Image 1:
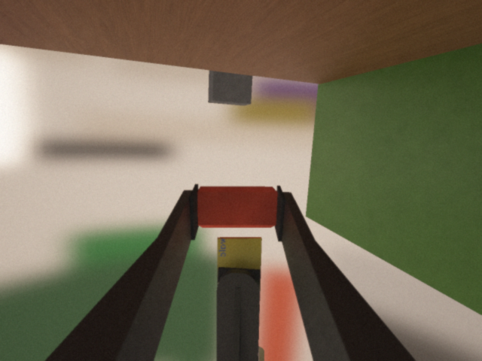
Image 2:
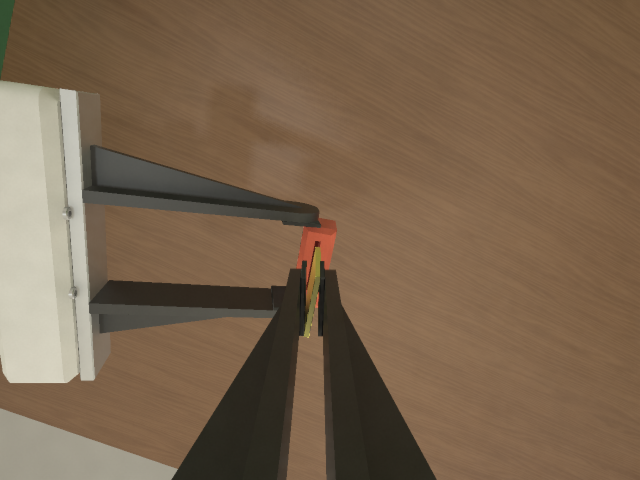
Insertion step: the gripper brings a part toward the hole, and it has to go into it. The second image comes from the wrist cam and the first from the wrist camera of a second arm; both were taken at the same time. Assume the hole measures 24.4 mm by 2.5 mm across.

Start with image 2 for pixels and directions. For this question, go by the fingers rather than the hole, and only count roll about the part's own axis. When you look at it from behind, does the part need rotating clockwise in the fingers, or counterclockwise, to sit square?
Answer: counterclockwise
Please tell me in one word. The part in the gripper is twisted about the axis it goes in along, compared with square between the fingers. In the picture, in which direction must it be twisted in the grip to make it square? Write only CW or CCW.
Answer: CCW
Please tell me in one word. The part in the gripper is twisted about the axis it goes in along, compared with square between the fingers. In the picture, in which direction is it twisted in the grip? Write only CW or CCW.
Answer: CW
